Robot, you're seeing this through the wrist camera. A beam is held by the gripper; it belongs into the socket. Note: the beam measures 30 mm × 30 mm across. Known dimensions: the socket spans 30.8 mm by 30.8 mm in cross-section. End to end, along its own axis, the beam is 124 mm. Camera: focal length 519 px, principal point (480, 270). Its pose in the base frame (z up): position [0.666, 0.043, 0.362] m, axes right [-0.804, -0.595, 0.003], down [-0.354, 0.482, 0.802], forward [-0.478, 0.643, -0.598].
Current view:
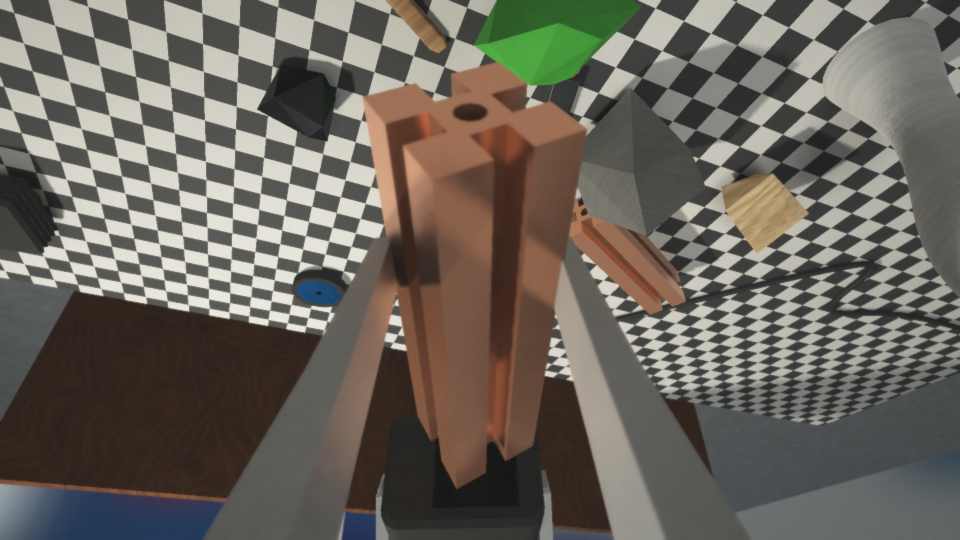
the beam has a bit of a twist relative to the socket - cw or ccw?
ccw

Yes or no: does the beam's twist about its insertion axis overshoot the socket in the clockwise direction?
No

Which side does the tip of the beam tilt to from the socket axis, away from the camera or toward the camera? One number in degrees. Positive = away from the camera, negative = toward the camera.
0.5
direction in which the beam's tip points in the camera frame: [0.00, 0.69, 0.72]

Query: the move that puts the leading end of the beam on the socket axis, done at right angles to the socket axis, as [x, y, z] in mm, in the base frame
[0.1, -0.7, 4.7]
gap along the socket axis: 17.3 mm

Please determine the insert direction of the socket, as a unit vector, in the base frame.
[-0.59, 0.80, 0.13]
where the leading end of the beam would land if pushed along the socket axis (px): (474, 452)

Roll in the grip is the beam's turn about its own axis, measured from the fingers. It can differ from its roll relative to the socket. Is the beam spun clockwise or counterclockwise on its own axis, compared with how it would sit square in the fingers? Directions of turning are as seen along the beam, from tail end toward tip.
counterclockwise

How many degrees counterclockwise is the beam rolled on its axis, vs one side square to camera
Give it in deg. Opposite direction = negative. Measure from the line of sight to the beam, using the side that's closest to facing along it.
28.7

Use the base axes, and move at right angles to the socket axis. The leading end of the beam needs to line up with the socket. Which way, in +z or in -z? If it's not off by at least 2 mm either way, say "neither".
+z
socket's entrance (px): (475, 464)
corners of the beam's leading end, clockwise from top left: (417, 416), (489, 380), (532, 445), (456, 489)
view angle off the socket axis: 23.5°
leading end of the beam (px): (474, 430)

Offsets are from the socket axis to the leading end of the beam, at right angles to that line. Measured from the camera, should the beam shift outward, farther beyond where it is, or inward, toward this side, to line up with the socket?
Inward

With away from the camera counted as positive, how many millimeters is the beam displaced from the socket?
4.7 mm
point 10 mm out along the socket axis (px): (475, 452)
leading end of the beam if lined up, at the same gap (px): (475, 443)

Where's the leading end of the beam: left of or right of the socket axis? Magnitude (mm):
left, 0.2 mm
